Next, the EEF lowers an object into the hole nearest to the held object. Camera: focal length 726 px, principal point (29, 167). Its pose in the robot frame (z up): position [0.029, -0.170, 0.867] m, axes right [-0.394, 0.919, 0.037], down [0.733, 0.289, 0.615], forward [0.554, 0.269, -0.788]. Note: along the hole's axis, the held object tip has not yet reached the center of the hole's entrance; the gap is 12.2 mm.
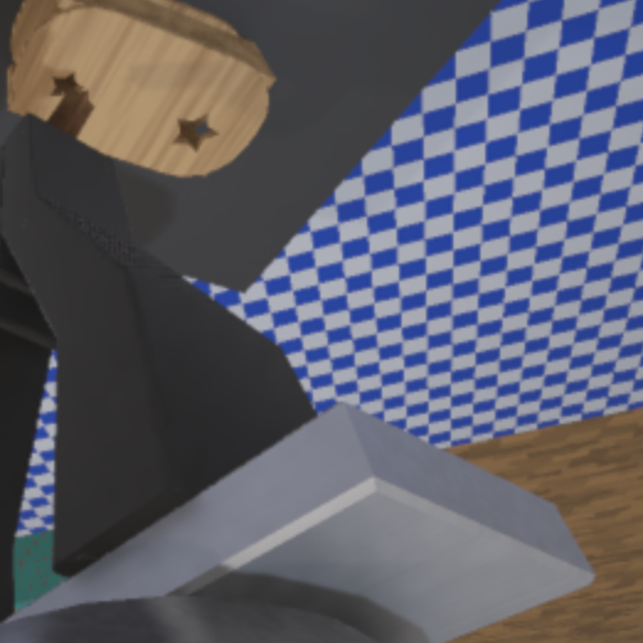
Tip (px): (79, 100)
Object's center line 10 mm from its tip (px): (67, 119)
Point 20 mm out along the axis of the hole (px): (73, 133)
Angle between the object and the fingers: 19 deg
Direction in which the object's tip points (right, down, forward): [0.32, -0.50, 0.81]
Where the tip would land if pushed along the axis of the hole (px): (74, 73)
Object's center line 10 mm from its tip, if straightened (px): (83, 124)

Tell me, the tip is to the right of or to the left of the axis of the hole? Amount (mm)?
3 mm right

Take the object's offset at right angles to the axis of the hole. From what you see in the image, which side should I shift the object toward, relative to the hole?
The left

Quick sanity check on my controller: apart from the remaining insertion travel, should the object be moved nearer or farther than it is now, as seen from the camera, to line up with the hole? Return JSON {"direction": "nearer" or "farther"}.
{"direction": "farther"}

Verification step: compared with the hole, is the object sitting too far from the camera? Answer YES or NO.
NO

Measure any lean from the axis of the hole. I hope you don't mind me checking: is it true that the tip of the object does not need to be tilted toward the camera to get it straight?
No

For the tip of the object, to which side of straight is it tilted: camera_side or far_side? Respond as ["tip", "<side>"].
["tip", "far_side"]

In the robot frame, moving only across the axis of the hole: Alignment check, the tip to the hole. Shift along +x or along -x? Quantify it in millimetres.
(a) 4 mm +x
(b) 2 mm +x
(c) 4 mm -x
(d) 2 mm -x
a

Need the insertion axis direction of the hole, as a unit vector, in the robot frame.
[0.00, 0.00, -1.00]

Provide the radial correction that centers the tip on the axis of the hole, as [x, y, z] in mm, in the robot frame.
[4.3, -0.3, 0.0]
